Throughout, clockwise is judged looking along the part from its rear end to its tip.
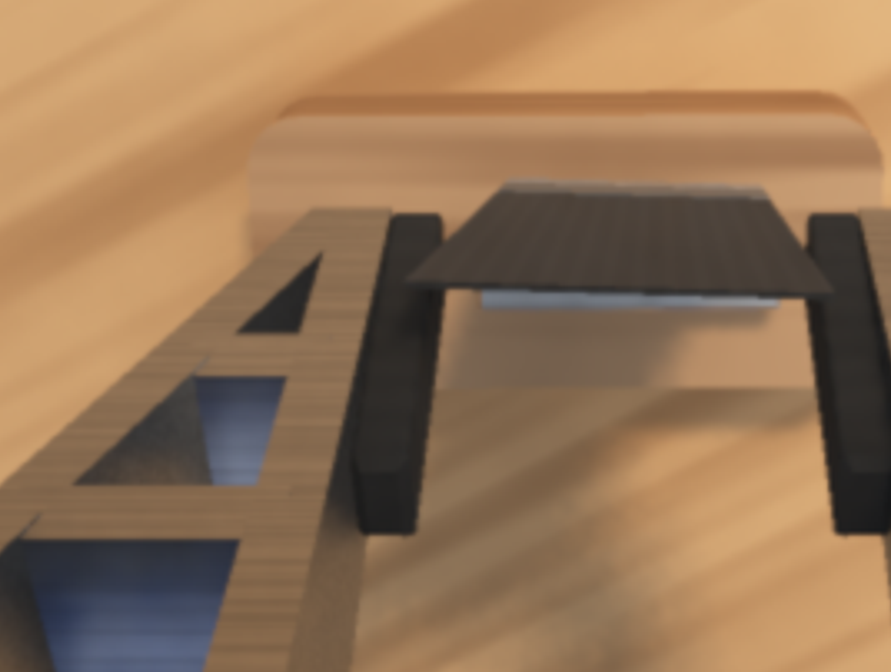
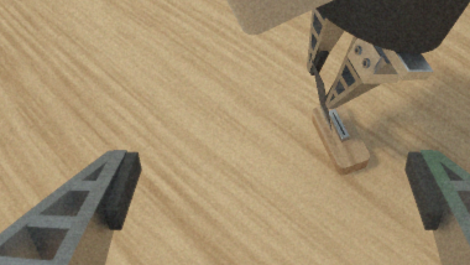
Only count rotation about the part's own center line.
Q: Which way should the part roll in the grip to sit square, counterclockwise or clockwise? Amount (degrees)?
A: Counterclockwise, 2 deg
